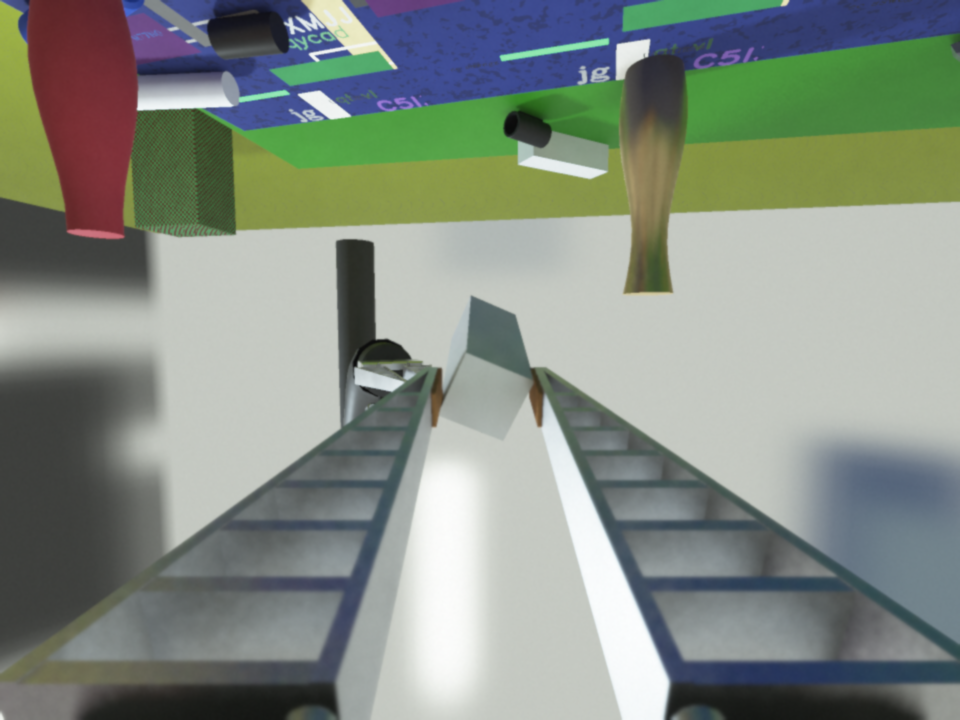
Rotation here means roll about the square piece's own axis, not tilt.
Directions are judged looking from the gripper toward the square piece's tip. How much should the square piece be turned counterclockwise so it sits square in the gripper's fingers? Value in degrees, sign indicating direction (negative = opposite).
23.8
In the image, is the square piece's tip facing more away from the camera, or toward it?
away
